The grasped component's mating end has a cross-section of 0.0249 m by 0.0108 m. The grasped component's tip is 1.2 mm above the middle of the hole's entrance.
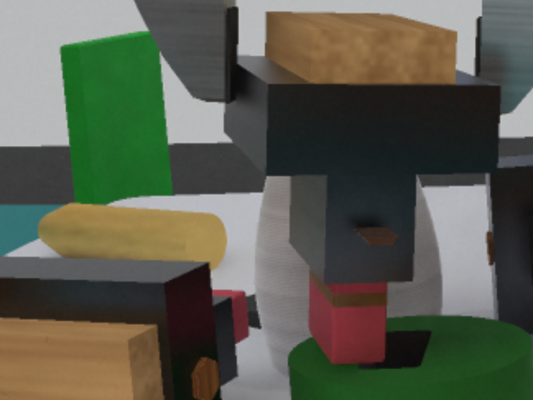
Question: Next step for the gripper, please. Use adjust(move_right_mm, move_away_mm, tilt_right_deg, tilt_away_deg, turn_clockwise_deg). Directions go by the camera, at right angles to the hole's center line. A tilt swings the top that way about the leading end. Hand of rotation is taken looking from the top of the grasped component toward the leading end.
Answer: adjust(10.2, -0.6, -6, 0, 21)
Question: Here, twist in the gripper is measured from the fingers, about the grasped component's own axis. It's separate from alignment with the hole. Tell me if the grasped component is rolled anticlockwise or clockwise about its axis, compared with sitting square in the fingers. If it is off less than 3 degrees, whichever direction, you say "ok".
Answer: anticlockwise
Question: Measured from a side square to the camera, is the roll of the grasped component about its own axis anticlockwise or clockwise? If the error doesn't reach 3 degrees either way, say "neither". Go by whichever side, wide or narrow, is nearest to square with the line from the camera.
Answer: anticlockwise
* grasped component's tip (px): (345, 346)
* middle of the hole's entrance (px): (396, 349)
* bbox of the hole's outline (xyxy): [356, 329, 432, 369]
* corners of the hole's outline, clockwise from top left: (374, 332), (432, 329), (420, 367), (356, 369)
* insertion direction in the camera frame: [0.07, 0.99, 0.12]
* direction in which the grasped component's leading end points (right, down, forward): [-0.03, 0.99, 0.12]
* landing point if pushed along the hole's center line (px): (345, 352)
